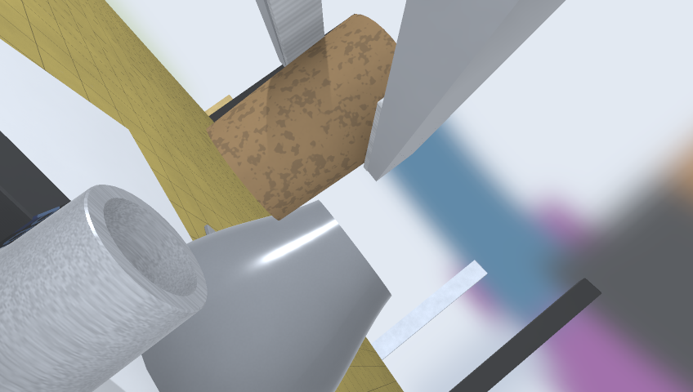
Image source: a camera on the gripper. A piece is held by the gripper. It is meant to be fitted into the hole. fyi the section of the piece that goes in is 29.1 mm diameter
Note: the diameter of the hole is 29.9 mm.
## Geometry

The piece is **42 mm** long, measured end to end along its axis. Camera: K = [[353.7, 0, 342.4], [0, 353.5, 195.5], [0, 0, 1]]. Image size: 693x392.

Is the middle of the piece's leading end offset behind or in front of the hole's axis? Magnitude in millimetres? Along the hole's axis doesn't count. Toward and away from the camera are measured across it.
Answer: 5 mm in front
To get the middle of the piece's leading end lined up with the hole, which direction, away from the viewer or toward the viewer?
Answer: away
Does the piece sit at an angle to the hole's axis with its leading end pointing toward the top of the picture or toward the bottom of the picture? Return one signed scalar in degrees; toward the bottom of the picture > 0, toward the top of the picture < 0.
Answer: 0.0
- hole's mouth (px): [155, 246]
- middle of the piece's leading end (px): [244, 175]
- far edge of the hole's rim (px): [172, 233]
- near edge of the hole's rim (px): [131, 263]
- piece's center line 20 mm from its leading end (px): [311, 126]
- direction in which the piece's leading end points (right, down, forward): [-0.79, 0.60, -0.09]
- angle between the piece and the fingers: 89.5°
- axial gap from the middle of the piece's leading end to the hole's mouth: 28 mm
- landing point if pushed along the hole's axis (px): [145, 248]
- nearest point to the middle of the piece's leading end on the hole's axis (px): [248, 177]
